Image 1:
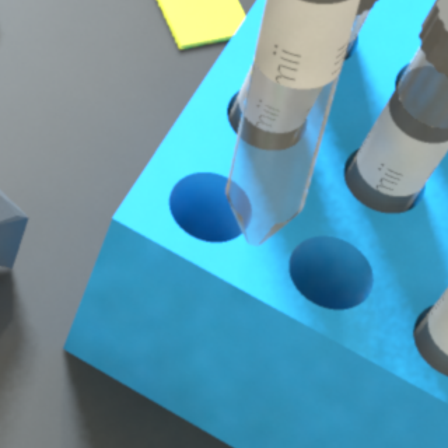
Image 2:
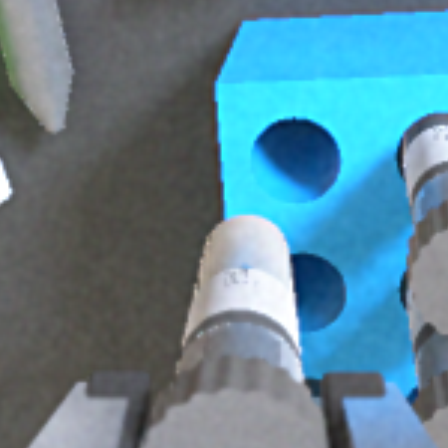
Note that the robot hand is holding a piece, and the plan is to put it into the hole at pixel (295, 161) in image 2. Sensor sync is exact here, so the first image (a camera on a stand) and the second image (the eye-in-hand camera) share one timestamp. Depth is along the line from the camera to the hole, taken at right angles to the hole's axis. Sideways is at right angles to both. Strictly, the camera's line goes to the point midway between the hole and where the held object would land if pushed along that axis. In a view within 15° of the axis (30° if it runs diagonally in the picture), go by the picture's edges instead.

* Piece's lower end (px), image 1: (254, 238)

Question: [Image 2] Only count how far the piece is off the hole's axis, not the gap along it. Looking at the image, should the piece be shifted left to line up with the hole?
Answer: No

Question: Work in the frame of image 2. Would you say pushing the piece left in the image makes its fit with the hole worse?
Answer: Yes
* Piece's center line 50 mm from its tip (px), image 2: (242, 319)
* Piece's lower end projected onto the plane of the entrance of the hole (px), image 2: (252, 218)
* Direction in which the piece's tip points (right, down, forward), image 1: [0.04, 0.63, 0.78]

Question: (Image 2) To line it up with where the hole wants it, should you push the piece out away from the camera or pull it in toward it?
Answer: Pull in
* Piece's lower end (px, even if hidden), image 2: (247, 239)
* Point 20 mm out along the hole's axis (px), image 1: (235, 154)
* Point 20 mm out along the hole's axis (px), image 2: (290, 197)
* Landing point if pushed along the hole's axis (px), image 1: (240, 265)
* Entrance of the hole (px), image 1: (210, 206)

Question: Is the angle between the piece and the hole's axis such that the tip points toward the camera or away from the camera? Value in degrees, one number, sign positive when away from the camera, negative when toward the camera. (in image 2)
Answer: 10

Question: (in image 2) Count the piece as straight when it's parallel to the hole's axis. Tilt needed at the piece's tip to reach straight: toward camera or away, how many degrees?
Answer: Toward, 10°
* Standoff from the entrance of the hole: 11 mm

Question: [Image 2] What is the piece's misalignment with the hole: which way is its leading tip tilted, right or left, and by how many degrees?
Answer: Left, 2 degrees

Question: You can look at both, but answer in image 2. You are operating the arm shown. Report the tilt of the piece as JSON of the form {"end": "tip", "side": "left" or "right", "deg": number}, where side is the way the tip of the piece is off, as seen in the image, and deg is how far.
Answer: {"end": "tip", "side": "left", "deg": 2}
